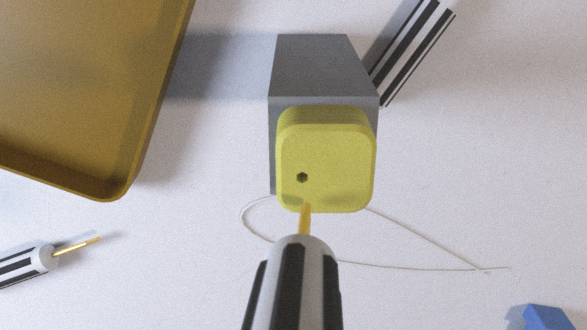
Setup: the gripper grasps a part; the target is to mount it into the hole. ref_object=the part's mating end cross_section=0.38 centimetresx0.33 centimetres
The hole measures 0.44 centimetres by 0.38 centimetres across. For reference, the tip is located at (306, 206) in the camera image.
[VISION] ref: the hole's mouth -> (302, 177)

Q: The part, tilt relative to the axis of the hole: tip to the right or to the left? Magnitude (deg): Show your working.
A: Tip at (306, 206)
50 mm back along its center line: (298, 285)
If it were straight, that would be at (311, 313)
The difference has a component of 11.1 px to the left
At about 4.17 px/mm, that's 11.1 / 4.17 = 2.7 mm
Its rear end leans asin(2.7 / 50) = 3° that way, so its tip points to the right
So: 3° right
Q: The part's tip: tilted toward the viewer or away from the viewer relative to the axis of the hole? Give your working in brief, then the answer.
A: If it were straight, the part would be seen about 31° from end-on
It's seen about 22° from end-on
Its rear end leans 31 - 22 = 9° toward the viewer, so its tip points away from the viewer
So: away
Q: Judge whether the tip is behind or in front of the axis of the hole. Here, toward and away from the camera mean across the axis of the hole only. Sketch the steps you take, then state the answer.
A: Tip at (306, 206), hole at (302, 177)
Gap along the axis ≈ 3.4 mm
Pushed straight in, it lands at (305, 201)
Its miss has a component of 24.1 px away from the viewer
Scale that way ≈ 2.56 px/mm
Offset = 24.1 / 2.56 = 9.4 mm
So: behind
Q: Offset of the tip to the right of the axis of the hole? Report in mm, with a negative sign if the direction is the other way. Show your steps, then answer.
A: Tip at (306, 206), hole at (302, 177)
Gap along the axis ≈ 3.4 mm
Pushed straight in, it lands at (305, 201)
Its miss has a component of 2.7 px to the right
Scale that way ≈ 2.93 px/mm
Offset = 2.7 / 2.93 = 0.9 mm
So: 0.9
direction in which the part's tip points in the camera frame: [0.06, -0.29, 0.96]
